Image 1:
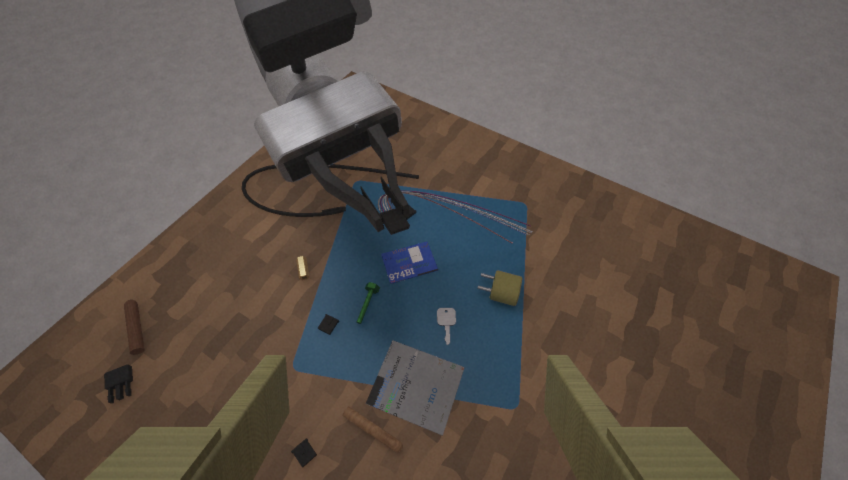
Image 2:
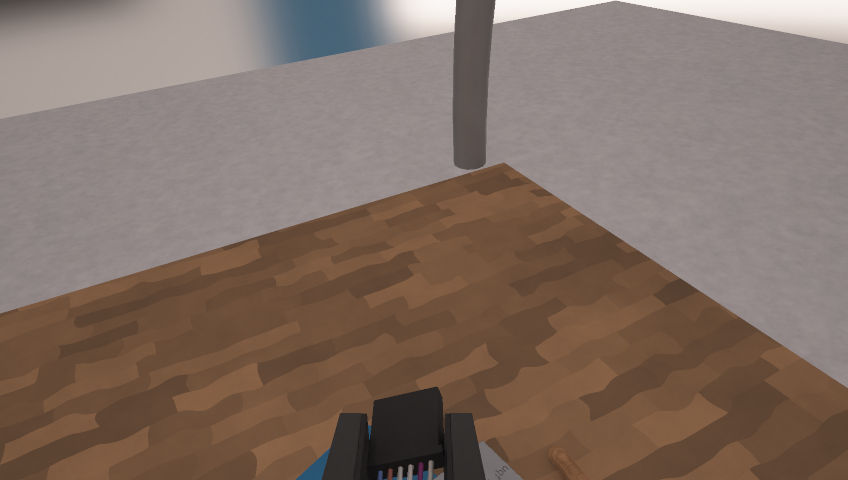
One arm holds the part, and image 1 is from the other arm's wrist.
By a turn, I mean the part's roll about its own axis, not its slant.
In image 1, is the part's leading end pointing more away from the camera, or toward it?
toward

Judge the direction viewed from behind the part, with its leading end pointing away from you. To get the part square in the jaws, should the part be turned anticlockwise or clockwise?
clockwise
